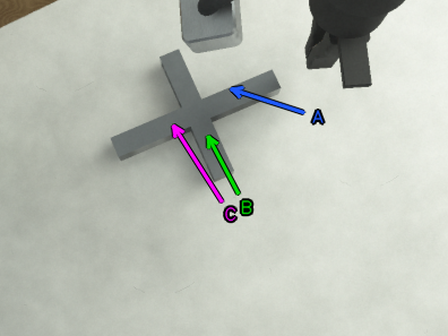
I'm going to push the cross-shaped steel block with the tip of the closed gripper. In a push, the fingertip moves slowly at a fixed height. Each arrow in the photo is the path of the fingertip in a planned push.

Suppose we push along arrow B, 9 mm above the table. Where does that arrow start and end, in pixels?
From [238, 193] to [208, 137]

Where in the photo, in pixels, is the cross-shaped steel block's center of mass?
[196, 115]

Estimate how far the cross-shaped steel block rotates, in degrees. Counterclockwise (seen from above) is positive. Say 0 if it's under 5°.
0
